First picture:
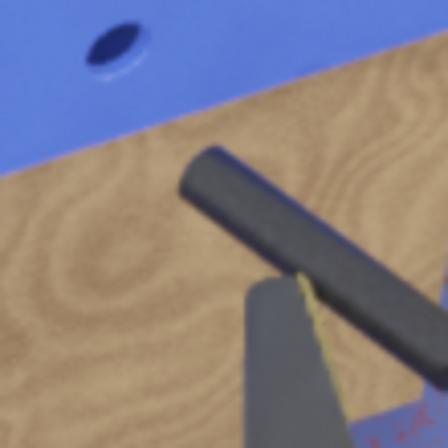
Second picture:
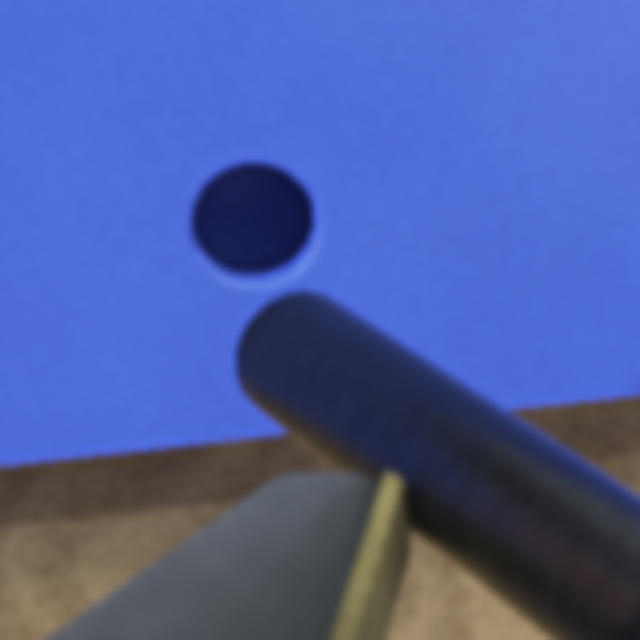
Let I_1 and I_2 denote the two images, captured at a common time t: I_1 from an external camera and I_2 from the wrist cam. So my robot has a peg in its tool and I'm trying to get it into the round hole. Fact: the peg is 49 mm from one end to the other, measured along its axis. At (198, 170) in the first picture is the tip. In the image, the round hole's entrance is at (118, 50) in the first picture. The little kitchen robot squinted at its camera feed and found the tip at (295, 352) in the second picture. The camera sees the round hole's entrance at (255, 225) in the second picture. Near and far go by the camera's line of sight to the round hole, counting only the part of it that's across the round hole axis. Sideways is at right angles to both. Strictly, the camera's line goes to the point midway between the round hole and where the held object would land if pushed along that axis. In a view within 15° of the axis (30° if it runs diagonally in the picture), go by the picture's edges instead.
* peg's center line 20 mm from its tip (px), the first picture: (305, 249)
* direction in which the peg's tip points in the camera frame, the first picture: [-0.64, -0.60, 0.48]
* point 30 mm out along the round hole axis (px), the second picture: (296, 356)
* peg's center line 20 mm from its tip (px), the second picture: (434, 451)
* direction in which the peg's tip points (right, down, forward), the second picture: [-0.58, -0.35, 0.74]
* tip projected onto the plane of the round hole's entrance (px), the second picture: (262, 249)
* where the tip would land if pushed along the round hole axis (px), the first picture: (119, 60)
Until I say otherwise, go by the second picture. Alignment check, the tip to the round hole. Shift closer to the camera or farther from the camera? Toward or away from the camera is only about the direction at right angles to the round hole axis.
closer
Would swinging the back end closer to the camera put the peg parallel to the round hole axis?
yes
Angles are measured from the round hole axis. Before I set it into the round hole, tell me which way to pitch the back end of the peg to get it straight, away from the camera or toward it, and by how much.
Toward the camera by 5°
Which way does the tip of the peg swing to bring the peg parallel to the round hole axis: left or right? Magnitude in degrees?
18° right
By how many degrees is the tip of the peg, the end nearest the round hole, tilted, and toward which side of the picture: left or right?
18° to the left
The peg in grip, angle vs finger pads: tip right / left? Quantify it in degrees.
34° left
